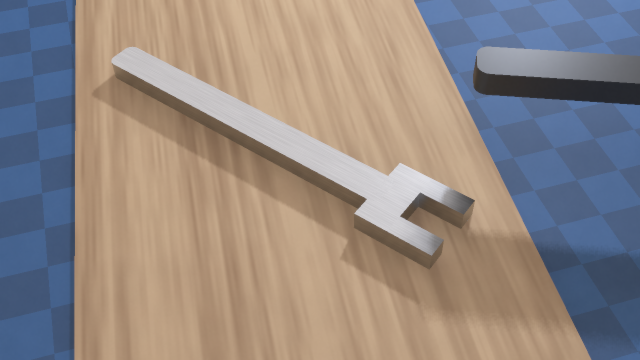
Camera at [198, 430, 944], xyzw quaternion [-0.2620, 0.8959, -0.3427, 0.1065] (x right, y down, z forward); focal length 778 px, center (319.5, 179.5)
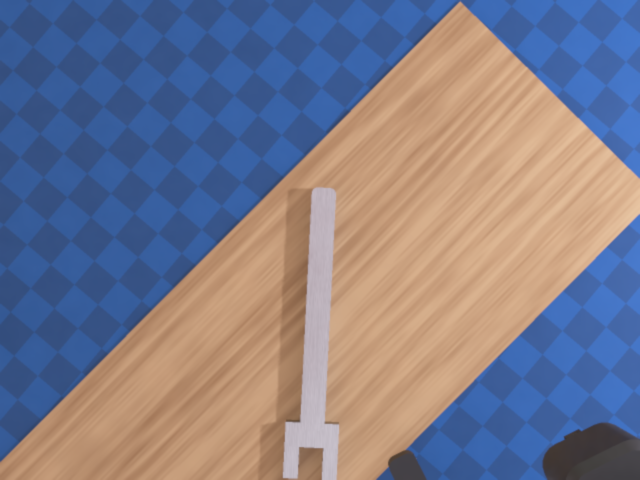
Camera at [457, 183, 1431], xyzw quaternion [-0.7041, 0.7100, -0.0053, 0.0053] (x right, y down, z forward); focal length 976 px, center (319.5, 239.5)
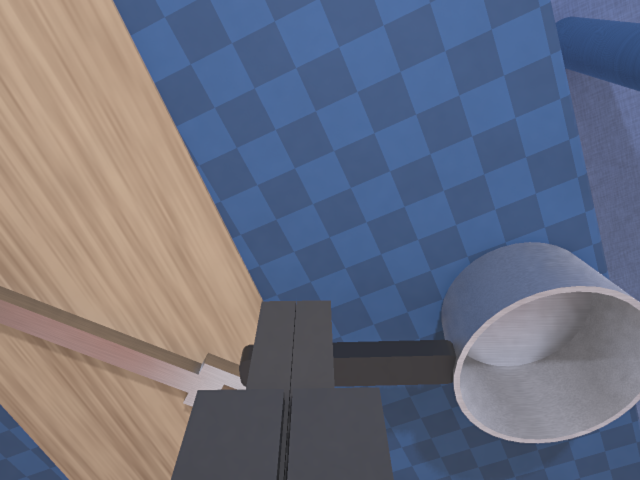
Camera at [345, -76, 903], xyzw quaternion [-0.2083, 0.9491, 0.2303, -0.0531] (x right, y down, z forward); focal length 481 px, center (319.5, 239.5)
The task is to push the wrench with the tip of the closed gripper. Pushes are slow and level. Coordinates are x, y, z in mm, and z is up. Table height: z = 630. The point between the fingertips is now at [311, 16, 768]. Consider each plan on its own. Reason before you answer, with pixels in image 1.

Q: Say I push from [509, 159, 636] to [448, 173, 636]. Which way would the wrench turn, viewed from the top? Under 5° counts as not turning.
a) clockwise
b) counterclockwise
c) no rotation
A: Center of mass: [284, 145]
Path: [145, 43] to [208, 89]
The line of the push goes through the center of mass.
That leaves almost no lever to turn it.
Answer: c

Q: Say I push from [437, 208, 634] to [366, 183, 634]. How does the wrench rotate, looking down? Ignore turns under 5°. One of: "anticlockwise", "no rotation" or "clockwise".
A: Center of mass: [284, 145]
Path: [185, 133] to [313, 155]
Looking along the push, its line passes 2 mm right of the center of mass.
That leaves almost no lever to turn it.
Answer: no rotation
